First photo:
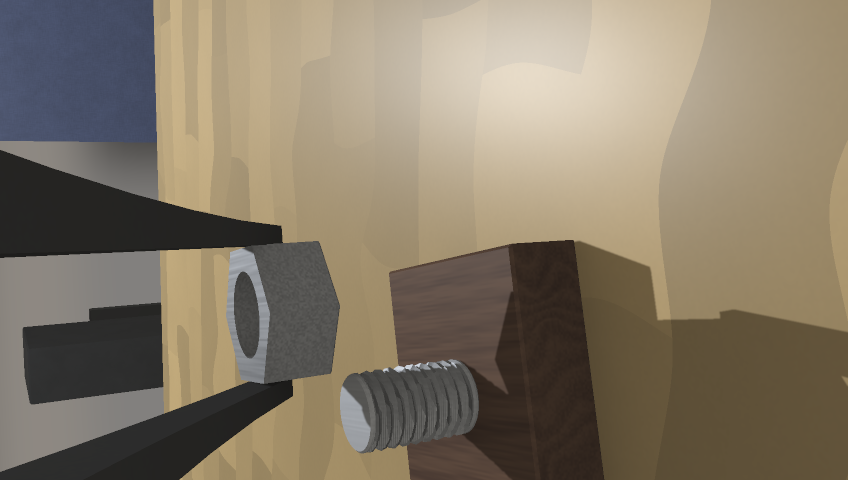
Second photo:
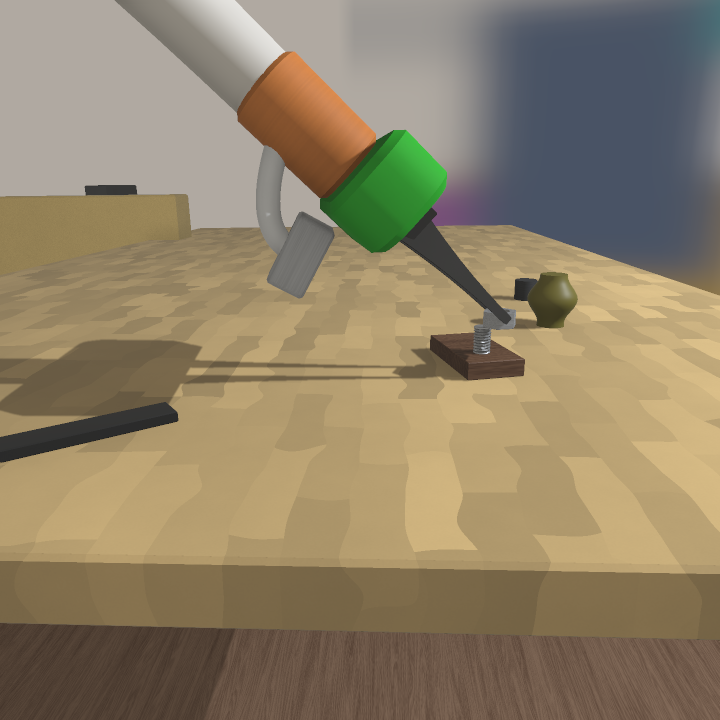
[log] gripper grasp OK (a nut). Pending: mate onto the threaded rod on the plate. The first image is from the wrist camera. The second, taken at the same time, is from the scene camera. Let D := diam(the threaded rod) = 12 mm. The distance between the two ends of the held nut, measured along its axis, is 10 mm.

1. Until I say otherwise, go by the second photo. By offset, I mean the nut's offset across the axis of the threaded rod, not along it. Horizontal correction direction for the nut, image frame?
left
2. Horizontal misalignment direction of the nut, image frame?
right
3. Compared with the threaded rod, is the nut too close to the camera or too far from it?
Too close
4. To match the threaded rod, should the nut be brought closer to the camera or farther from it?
Farther
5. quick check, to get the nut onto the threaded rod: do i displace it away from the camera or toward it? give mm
away from the camera, 13 mm
